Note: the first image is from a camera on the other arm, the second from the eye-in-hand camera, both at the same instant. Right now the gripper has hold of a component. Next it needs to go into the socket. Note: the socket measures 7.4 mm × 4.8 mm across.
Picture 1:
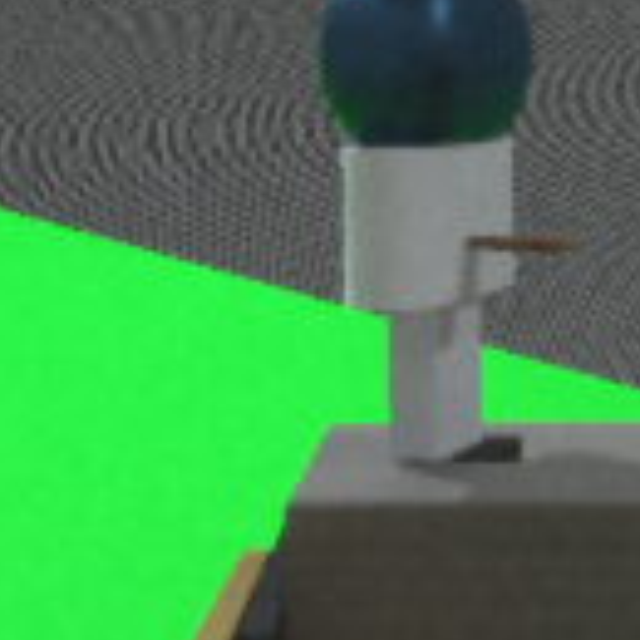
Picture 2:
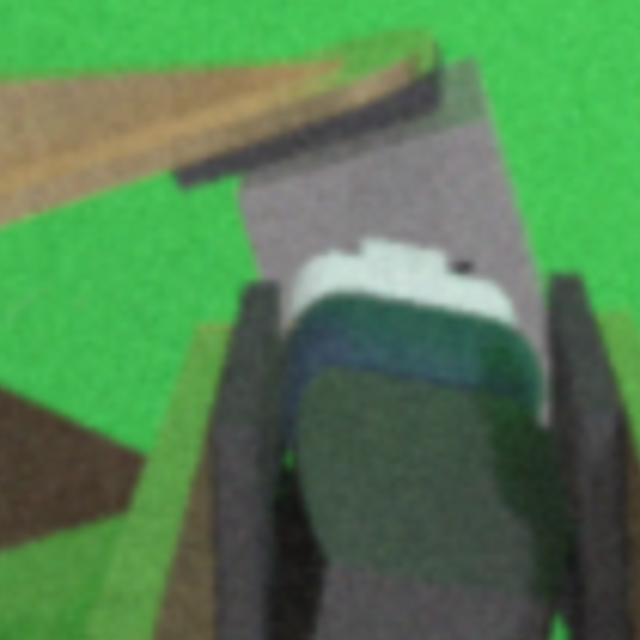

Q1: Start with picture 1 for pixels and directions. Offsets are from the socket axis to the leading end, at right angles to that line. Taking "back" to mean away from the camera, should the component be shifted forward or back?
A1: back
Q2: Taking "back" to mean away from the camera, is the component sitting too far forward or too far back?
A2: too far forward
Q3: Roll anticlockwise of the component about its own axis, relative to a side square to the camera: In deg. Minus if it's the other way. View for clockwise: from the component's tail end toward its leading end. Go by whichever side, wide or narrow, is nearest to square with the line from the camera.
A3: -31
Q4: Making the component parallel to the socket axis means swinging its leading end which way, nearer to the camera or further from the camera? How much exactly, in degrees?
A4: 1° further
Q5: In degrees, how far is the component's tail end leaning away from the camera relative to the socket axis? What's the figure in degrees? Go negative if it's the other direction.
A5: 1
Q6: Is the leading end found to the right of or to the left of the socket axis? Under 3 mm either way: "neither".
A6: left
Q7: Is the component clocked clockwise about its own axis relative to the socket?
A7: yes
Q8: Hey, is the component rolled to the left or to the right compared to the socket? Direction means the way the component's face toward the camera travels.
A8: left
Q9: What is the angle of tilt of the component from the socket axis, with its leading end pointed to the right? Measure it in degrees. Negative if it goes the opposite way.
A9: 1
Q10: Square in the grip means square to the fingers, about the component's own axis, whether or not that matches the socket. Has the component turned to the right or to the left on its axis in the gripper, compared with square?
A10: left
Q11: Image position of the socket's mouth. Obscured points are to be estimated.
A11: (487, 449)
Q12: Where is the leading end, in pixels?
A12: (436, 448)
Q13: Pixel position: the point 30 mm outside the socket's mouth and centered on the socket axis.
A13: (482, 32)
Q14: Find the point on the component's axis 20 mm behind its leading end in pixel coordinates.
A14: (430, 165)
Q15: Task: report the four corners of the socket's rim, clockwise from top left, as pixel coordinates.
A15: (456, 436), (521, 436), (520, 462), (450, 463)
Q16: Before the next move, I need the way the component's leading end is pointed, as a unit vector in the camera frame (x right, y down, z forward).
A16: [0.02, 1.00, -0.06]
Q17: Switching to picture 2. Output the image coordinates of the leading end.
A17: (399, 269)
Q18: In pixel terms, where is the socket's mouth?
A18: (433, 303)
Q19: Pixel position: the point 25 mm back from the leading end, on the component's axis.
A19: (407, 378)
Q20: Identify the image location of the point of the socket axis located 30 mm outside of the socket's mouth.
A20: (443, 455)
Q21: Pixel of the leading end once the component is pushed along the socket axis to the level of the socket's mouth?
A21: (399, 267)
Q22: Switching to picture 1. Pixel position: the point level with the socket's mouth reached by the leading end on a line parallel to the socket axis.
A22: (436, 455)
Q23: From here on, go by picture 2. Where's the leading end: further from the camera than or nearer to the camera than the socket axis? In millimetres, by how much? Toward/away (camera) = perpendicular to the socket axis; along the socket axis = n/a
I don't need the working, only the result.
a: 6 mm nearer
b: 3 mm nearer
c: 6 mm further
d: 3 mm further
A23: b
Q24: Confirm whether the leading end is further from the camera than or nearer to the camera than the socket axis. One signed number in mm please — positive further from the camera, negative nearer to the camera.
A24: -3
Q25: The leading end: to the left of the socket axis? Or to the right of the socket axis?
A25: left
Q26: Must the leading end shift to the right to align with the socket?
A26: yes
